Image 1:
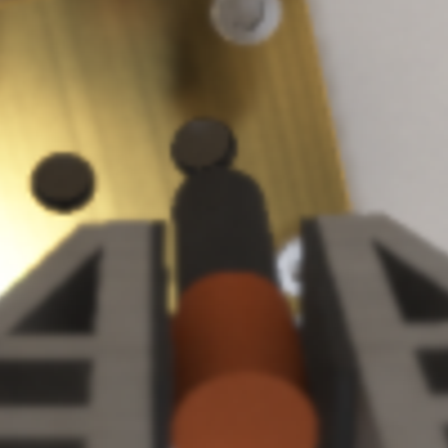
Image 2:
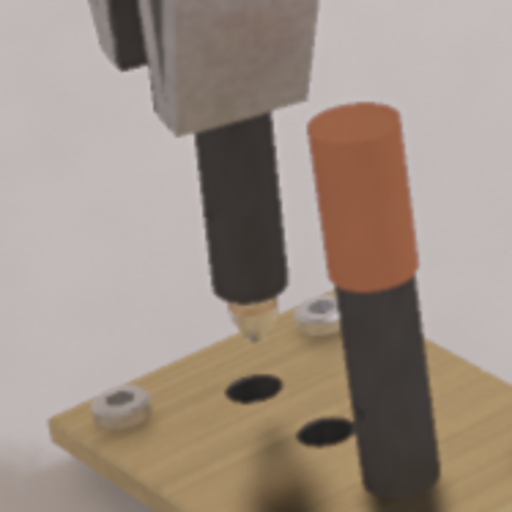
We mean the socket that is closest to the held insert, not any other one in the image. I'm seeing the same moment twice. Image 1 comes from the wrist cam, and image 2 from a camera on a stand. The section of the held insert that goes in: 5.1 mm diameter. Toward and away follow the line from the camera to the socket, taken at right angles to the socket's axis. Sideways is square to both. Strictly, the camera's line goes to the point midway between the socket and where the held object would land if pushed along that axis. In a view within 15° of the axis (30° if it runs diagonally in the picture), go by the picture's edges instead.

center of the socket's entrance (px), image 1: (204, 149)
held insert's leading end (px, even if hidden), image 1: (215, 183)
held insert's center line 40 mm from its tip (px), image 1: (240, 401)
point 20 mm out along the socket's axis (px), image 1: (238, 231)
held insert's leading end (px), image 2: (256, 336)
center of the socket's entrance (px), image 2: (254, 389)
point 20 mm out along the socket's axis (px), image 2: (227, 215)
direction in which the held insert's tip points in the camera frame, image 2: [-0.02, 0.87, 0.50]
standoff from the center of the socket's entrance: 6 mm
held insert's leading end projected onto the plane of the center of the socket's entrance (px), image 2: (263, 384)
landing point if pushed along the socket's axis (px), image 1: (206, 161)

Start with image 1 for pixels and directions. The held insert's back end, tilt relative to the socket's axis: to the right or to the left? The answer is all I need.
left

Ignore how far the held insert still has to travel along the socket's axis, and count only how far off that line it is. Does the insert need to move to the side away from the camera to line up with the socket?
No
